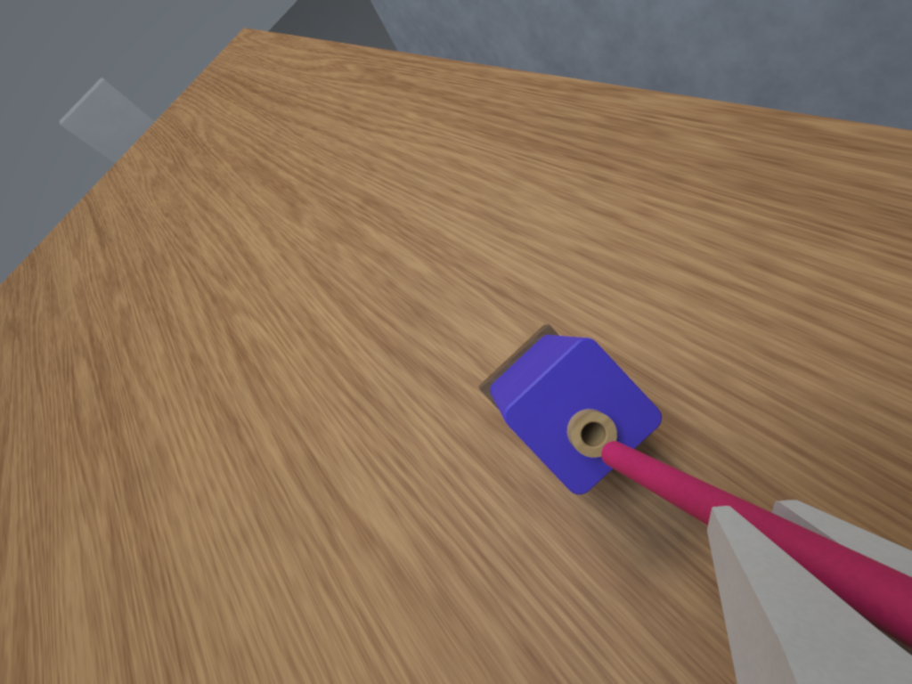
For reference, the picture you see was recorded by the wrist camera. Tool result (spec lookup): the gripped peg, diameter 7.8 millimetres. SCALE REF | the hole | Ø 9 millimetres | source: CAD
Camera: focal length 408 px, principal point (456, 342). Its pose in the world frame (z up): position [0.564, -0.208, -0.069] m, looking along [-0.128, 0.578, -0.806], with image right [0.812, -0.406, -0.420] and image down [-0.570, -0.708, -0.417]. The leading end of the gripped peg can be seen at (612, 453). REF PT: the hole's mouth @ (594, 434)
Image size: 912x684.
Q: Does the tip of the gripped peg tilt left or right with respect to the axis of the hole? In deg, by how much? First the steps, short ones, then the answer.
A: Tip at (612, 453)
50 mm back along its center line: (743, 522)
If it were straight, that would be at (715, 536)
The difference has a component of 28.2 px right
At about 5.39 px/mm, that's 28.2 / 5.39 = 5.2 mm
Its back end leans asin(5.2 / 50) = 6° that way, so its tip points left
Final answer: Left, 6 deg
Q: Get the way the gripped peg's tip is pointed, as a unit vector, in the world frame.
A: [-0.22, 0.61, -0.76]
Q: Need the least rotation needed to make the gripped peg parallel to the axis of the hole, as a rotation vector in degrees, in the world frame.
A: [-1, -5, -4]
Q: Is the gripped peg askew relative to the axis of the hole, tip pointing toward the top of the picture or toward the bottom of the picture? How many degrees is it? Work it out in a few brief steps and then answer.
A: Tip at (612, 453)
50 mm back along its center line: (743, 522)
If it were straight, that would be at (715, 536)
The difference has a component of 12.7 px toward the top of the picture
At about 5.31 px/mm, that's 12.7 / 5.31 = 2.4 mm
Its back end leans asin(2.4 / 50) = 3° that way, so its tip points toward the bottom of the picture
Final answer: Down, 3 deg
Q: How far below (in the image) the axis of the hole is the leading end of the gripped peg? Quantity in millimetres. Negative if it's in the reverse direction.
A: 0.2
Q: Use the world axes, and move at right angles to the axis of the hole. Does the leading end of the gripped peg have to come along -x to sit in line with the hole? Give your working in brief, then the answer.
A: Move right ≈ 1.4 mm, along [0.81, -0.41, -0.42]
Move toward the bottom of the picture ≈ -0.2 mm, along [-0.57, -0.69, -0.45]
x: 1.4 × 0.81 + -0.2 × -0.57 = 1.2 mm
Final answer: No
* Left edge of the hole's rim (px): (581, 434)
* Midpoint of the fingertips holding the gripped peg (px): (748, 512)
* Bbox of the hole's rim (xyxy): [581, 422, 606, 447]
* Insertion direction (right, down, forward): [0.00, -0.03, 1.00]
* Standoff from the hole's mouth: 20.8 mm
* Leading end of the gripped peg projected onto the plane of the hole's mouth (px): (590, 435)
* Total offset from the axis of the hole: 1.4 mm
